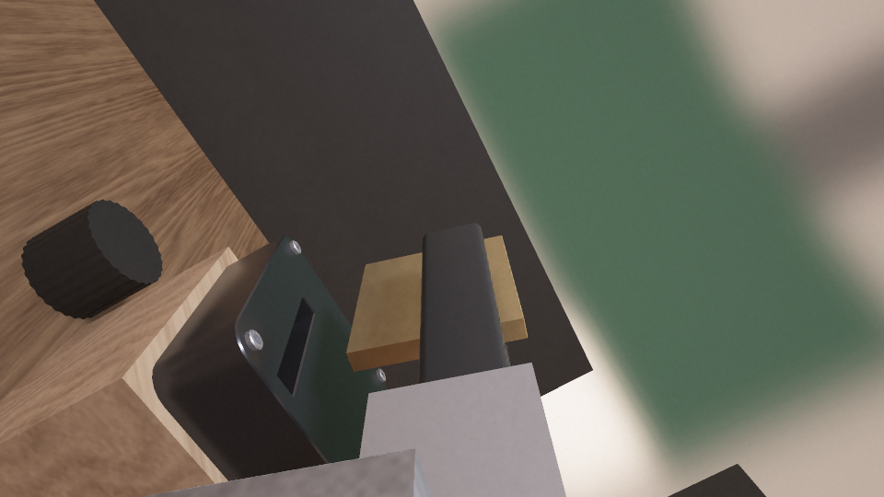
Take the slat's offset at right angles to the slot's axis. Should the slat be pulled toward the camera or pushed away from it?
pulled

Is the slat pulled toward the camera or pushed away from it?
pushed

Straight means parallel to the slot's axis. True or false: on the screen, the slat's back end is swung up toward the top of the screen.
False

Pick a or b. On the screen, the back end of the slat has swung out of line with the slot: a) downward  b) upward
a
